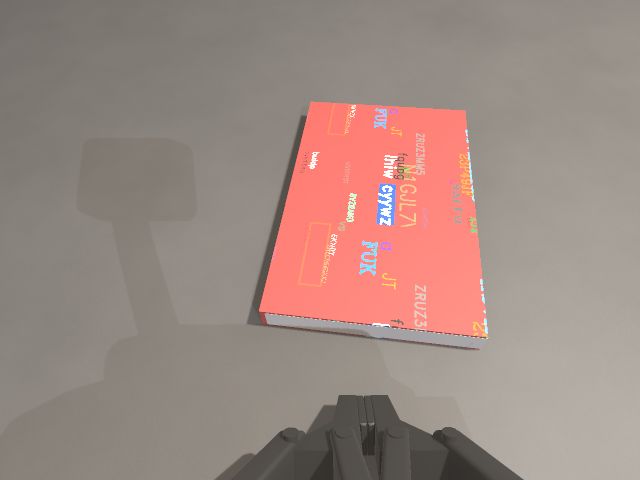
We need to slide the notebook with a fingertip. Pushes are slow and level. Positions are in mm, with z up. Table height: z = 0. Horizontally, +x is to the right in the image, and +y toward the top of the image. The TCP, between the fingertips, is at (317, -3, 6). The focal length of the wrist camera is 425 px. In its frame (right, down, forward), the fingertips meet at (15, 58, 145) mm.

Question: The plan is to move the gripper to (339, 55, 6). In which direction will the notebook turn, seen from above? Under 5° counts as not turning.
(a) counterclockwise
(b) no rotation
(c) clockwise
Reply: a
